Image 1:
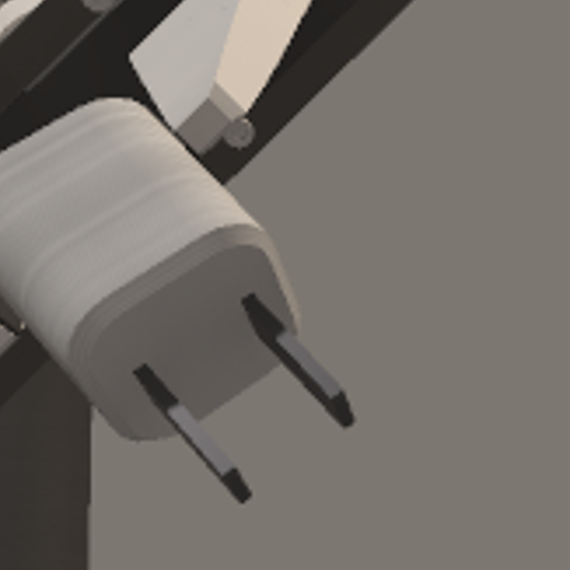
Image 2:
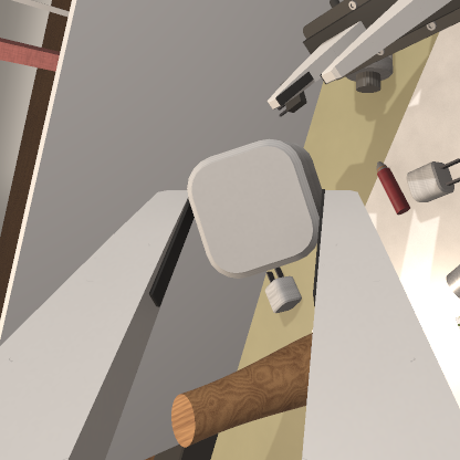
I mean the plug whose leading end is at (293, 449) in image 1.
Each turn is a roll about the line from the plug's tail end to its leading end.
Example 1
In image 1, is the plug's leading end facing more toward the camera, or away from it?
toward

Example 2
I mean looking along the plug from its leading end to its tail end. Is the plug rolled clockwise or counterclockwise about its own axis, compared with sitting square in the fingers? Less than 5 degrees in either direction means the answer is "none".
clockwise

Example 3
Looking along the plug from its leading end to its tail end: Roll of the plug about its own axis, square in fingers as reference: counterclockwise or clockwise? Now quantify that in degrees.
clockwise, 18 degrees

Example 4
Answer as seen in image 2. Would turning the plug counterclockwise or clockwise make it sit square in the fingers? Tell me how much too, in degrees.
clockwise, 18 degrees
